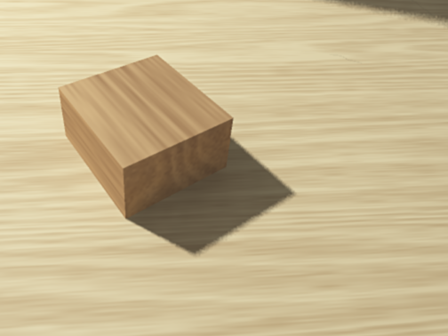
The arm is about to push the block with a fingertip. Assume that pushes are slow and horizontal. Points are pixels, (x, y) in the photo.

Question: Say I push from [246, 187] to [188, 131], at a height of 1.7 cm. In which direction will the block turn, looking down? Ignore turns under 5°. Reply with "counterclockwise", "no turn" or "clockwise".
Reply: counterclockwise
